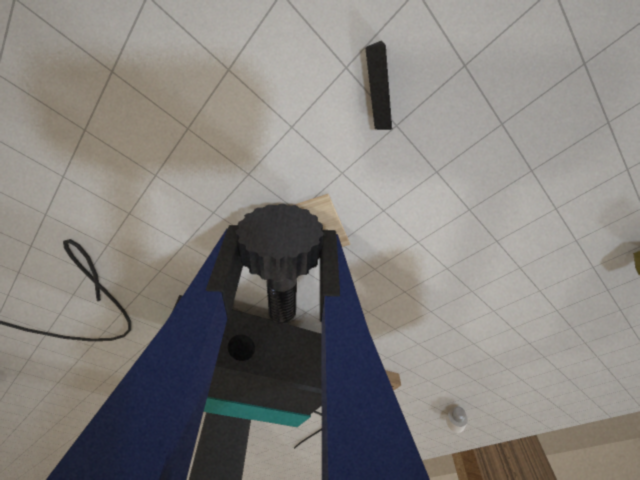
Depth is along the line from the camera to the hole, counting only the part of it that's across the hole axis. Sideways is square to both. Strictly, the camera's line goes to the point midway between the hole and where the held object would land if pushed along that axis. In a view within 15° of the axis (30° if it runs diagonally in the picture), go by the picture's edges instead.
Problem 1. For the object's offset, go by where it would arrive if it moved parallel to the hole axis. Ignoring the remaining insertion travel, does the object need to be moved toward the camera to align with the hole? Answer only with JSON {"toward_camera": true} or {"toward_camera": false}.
{"toward_camera": true}
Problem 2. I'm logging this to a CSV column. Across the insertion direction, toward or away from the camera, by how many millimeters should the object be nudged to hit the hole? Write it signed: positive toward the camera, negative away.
16.4
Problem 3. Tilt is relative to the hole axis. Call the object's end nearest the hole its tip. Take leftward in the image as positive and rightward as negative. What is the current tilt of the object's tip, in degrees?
-21.0°
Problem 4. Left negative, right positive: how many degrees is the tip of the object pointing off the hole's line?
21.0°
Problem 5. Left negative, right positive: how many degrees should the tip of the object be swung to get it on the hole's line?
-21.0°
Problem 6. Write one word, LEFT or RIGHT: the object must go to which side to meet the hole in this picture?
LEFT
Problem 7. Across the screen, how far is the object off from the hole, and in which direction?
8.7 mm to the right
